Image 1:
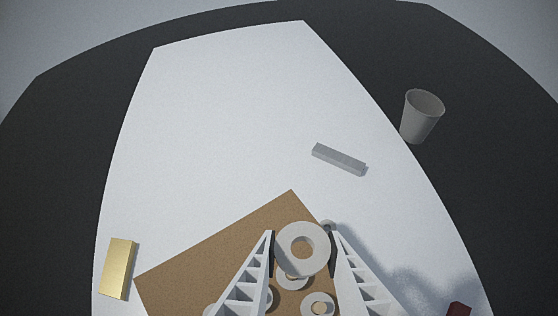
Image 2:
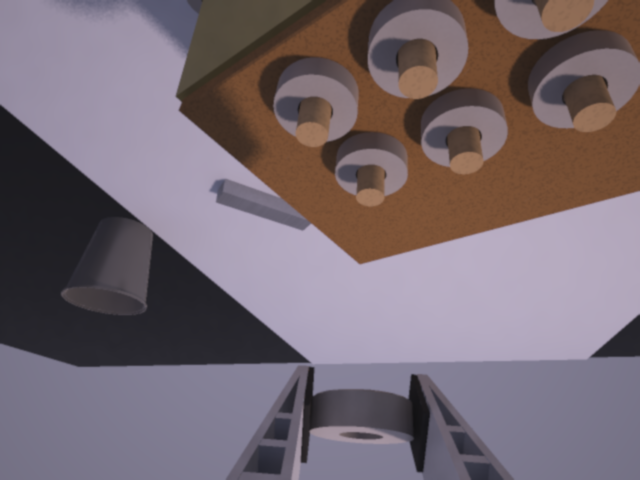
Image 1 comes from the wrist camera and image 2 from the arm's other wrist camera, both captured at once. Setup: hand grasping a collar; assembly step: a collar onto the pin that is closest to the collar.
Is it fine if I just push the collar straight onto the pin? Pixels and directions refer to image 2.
Yes. It's lined up and straight, so push it straight on.
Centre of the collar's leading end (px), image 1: (301, 251)
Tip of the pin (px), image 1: (293, 272)
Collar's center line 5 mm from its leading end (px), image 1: (302, 249)
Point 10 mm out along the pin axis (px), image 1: (294, 270)
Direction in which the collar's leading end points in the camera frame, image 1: [0.02, 0.58, 0.82]
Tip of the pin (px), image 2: (370, 197)
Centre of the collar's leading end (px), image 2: (361, 401)
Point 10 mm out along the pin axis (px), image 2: (369, 223)
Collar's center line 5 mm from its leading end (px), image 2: (361, 423)
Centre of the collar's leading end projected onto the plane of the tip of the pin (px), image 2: (369, 198)
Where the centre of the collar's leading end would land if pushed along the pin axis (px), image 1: (293, 271)
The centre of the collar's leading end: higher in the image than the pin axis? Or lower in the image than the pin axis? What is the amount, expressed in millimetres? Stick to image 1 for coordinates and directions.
Higher, 0.2 mm
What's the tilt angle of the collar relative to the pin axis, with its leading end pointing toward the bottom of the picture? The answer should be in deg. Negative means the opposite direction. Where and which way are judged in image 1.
0
